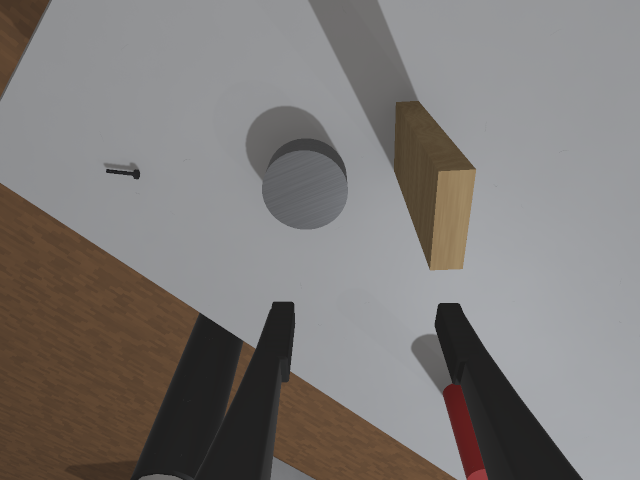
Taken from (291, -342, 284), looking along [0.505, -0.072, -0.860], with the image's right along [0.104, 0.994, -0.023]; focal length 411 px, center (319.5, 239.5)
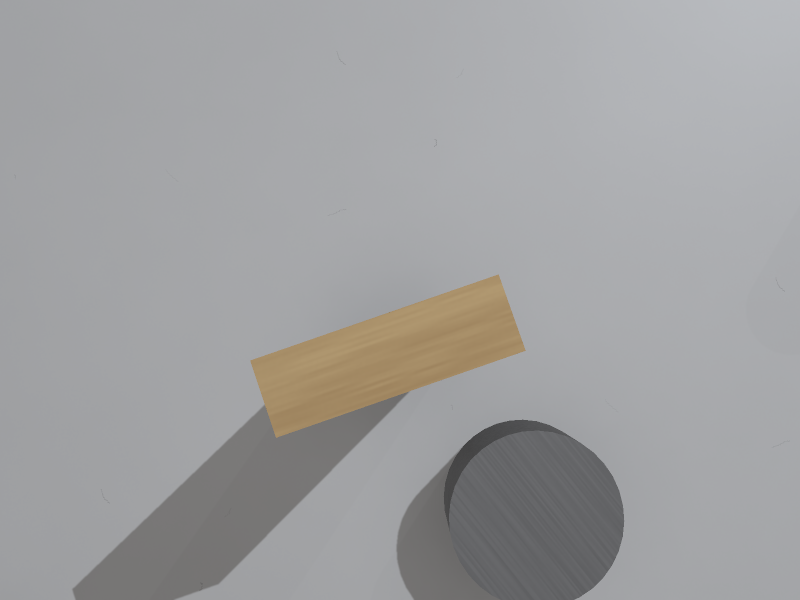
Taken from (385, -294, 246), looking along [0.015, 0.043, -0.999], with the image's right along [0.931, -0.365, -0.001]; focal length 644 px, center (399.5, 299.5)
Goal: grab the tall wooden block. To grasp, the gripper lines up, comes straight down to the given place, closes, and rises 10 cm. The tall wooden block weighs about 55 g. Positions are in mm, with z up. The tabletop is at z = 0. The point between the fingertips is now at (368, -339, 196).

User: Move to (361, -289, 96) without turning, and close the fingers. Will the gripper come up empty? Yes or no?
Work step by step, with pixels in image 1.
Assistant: Open fingertips: (414, 154) and (497, 154)
Their height above the table: 96 mm
Way in: clear.
The fingers overlap it by 31 mm from their tips.
Width at the pads: 15 mm
Once gripped, the pads press on it head-on.
Weight: about 55 g
Center of mass: (423, 170), 21 mm horizontally from the middle of where it's gripped
The pads can hold that.
Answer: No
